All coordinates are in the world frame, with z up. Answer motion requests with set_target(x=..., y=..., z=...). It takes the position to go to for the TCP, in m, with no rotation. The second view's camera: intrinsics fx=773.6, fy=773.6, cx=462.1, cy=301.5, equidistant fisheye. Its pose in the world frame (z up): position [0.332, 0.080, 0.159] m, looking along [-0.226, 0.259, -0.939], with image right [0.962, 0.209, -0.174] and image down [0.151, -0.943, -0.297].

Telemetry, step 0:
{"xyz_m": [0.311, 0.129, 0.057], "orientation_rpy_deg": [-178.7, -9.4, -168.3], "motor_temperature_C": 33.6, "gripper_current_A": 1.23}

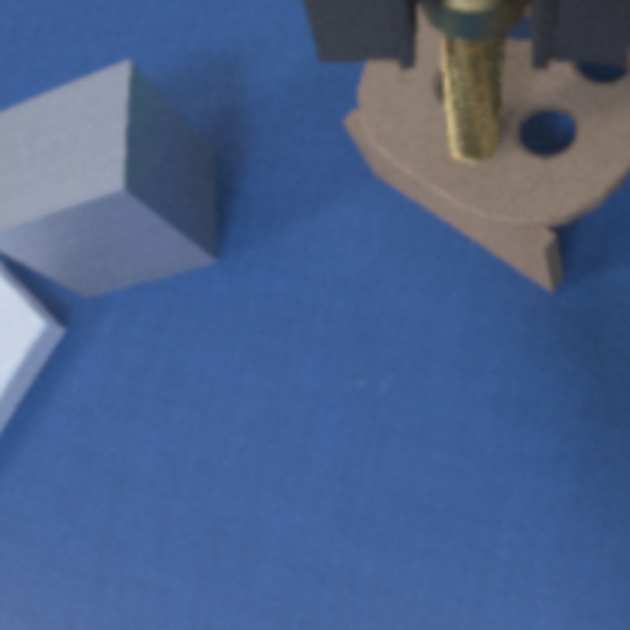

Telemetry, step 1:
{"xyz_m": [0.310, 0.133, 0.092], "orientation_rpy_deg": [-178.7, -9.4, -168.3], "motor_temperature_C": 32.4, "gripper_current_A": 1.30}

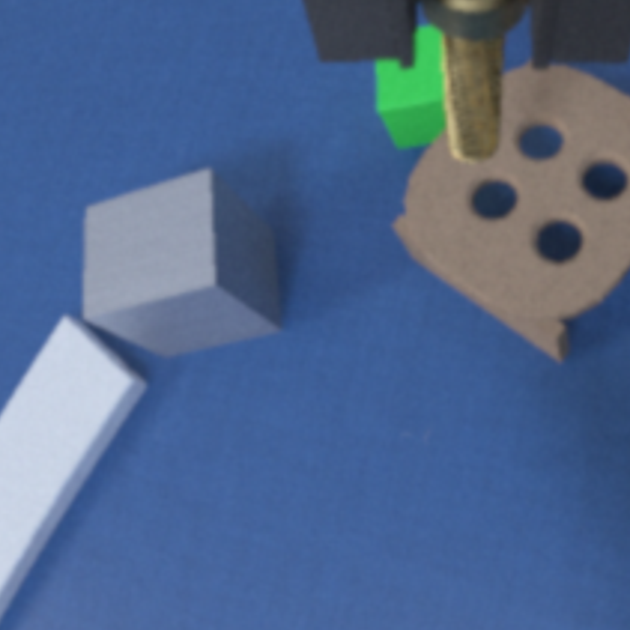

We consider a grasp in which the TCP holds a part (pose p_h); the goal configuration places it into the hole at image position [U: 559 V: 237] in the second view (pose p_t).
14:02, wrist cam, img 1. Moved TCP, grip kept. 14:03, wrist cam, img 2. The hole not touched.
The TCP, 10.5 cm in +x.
set_target(x=0.415, y=0.133, z=0.092)

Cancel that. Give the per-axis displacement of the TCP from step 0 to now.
[-0.001, 0.004, 0.035]

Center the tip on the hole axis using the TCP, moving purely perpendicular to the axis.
set_target(x=0.321, y=0.133, z=0.092)
